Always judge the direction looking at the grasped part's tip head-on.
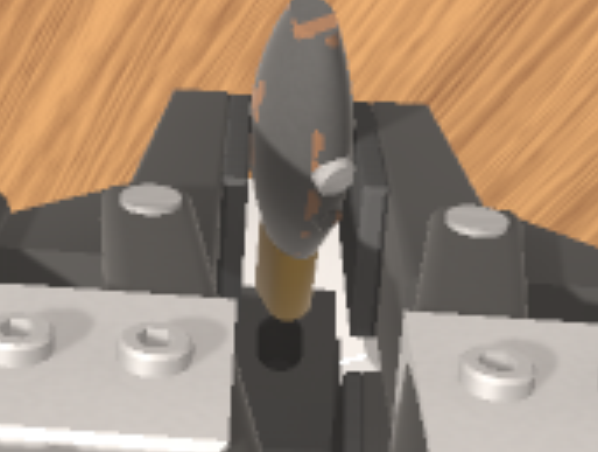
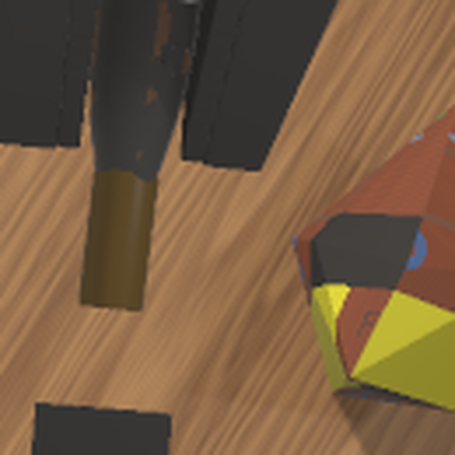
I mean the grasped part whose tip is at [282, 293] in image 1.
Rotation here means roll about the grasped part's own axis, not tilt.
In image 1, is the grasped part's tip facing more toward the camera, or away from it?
Away

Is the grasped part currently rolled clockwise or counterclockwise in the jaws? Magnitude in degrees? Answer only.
Clockwise, 29 deg

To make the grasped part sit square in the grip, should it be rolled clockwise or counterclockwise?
Counterclockwise
